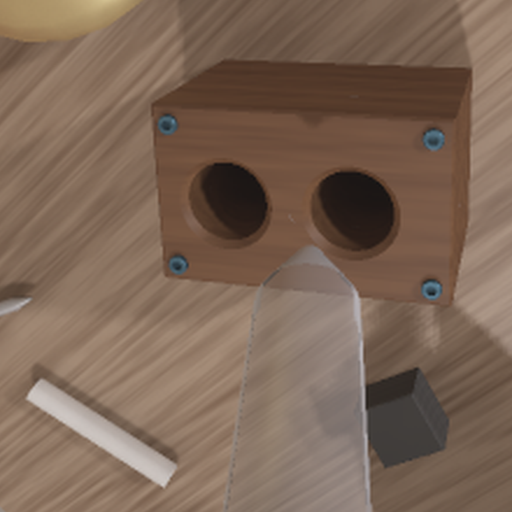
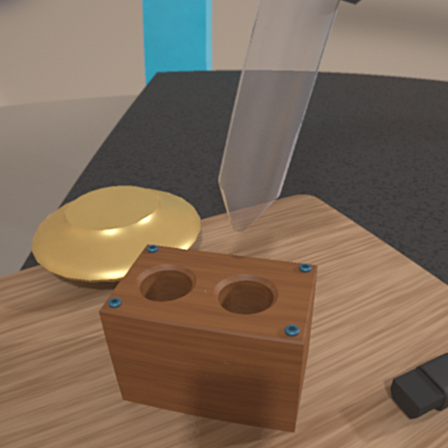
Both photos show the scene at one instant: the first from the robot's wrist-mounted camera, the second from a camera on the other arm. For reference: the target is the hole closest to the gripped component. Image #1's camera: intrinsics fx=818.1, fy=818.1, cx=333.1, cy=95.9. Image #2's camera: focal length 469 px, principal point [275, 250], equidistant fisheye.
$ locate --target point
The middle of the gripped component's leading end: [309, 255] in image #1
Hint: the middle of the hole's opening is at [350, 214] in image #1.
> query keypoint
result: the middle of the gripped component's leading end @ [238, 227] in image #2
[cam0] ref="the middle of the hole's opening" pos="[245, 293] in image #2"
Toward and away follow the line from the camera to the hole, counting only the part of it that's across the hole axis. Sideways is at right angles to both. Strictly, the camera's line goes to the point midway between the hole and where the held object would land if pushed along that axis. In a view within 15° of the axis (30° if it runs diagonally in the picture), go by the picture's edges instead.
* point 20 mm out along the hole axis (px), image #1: [333, 245]
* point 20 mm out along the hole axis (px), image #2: [245, 254]
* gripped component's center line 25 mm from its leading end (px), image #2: [251, 175]
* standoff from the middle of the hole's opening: 30.9 mm
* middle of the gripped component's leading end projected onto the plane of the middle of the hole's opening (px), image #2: [239, 289]
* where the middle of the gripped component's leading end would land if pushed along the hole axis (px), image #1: [338, 206]
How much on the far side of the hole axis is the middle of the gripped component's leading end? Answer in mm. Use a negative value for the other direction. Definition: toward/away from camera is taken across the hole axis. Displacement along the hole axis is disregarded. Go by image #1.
-0.3
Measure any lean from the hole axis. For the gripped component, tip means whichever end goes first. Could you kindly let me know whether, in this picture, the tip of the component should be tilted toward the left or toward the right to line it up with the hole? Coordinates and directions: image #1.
The tip should be tilted toward the right.
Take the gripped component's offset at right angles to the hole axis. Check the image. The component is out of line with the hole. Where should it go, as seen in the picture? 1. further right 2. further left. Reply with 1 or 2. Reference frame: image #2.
1
